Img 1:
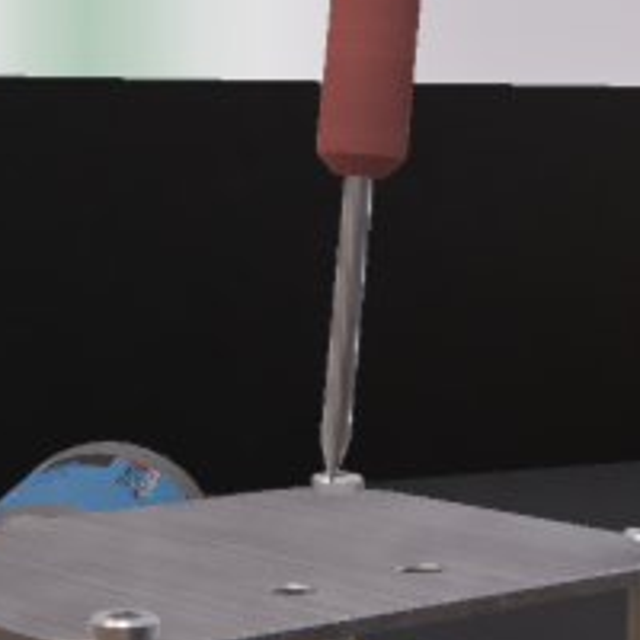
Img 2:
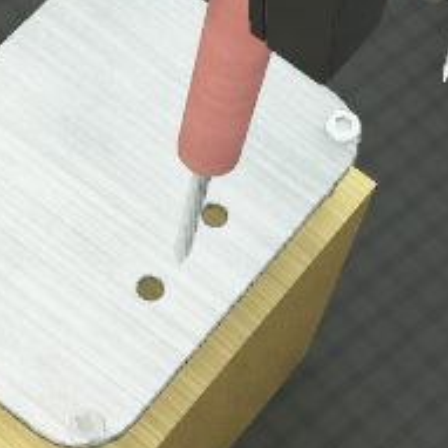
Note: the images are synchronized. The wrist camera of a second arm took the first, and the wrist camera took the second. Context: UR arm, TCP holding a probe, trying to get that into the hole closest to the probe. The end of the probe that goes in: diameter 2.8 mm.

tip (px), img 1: (331, 482)
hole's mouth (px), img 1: (291, 589)
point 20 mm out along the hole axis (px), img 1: (292, 386)
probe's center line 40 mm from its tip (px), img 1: (368, 72)
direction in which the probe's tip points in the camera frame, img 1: [-0.09, 1.00, 0.00]
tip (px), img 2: (178, 264)
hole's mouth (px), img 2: (150, 287)
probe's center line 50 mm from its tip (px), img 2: (230, 65)
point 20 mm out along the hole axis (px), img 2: (155, 233)
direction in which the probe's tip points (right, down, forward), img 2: [-0.16, 0.36, 0.92]
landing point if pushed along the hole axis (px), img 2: (174, 292)
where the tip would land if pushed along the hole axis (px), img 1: (330, 593)
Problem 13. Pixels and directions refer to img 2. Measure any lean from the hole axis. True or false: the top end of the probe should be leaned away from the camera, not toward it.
False
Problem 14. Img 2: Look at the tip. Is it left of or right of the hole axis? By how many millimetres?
right, 4.1 mm
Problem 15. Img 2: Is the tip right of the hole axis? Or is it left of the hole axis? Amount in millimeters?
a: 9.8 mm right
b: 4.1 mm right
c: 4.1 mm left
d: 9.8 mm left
b
